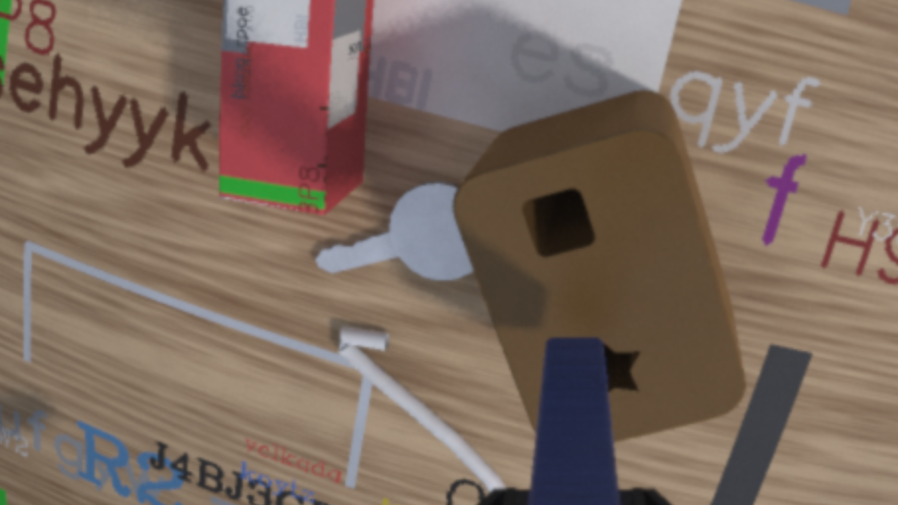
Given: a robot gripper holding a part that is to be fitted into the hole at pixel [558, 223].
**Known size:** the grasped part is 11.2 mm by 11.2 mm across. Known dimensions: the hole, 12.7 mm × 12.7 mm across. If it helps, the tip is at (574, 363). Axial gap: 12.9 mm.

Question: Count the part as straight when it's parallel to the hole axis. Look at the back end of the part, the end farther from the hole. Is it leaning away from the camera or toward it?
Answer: Toward it
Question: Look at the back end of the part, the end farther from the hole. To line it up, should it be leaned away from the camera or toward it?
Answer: Away
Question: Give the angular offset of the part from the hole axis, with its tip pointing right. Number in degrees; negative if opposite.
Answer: -3
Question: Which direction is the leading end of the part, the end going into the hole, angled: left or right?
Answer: left
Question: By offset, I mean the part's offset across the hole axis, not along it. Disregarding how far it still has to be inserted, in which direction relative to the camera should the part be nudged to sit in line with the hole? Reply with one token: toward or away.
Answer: toward
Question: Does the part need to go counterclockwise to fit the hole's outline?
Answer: Yes
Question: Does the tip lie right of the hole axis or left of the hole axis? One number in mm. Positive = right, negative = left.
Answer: 10
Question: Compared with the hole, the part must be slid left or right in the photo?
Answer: Left
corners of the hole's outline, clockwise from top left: (519, 202), (579, 185), (598, 243), (538, 259)
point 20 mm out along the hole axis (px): (547, 257)
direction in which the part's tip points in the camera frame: [0.00, 0.00, 1.00]
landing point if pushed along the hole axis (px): (579, 336)
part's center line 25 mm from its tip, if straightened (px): (561, 428)
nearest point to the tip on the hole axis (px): (551, 244)
